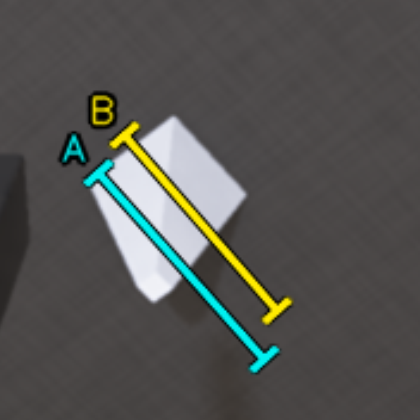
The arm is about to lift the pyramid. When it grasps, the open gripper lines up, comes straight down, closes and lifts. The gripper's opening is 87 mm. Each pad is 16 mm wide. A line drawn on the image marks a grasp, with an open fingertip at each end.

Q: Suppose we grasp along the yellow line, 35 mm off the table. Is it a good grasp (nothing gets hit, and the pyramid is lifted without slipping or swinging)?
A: Yes
